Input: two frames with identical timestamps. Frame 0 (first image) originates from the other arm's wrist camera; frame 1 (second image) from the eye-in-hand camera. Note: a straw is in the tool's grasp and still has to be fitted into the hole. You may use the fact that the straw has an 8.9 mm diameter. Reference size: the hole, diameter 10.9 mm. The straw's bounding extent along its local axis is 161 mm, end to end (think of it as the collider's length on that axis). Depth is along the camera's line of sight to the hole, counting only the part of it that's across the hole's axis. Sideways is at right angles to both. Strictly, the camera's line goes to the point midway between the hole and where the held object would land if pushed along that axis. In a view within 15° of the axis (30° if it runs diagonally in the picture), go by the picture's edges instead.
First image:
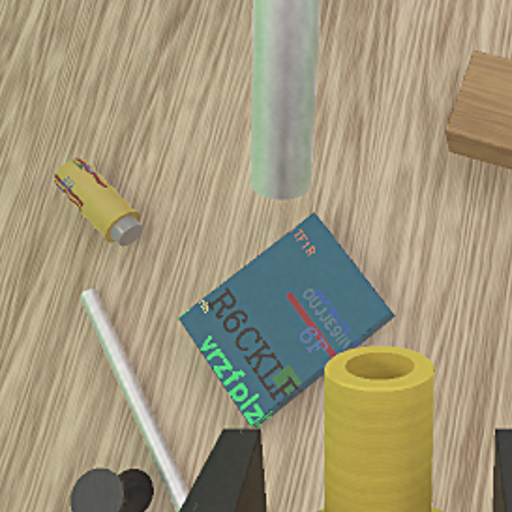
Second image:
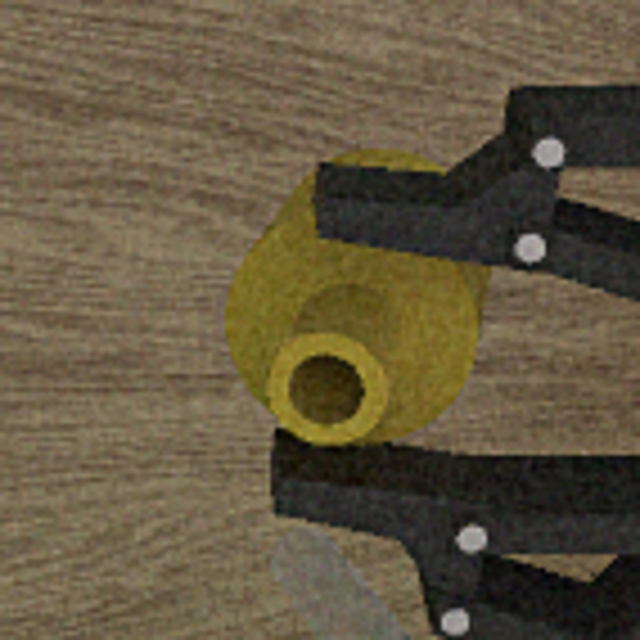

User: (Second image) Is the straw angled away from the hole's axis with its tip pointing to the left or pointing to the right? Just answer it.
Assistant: left

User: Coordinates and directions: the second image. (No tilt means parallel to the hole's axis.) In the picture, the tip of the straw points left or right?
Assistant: left
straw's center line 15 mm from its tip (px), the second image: (330, 594)
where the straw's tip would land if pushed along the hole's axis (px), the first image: (282, 371)

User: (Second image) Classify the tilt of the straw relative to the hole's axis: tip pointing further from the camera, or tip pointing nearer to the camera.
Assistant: further
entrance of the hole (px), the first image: (379, 365)
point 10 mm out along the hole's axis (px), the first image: (380, 304)
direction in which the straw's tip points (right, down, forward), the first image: [-0.11, 0.87, 0.47]
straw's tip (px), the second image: (303, 558)

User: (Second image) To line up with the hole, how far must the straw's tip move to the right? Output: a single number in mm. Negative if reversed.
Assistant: -5.7

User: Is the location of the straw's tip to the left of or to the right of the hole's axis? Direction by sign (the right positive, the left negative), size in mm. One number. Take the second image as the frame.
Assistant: +5.7

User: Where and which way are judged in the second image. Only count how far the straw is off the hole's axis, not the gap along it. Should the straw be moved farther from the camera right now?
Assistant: No
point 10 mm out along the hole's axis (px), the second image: (317, 410)
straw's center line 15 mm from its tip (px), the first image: (284, 91)
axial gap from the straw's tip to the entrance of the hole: 29.3 mm
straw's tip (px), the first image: (281, 183)
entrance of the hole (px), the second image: (326, 390)
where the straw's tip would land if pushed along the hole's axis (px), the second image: (330, 486)
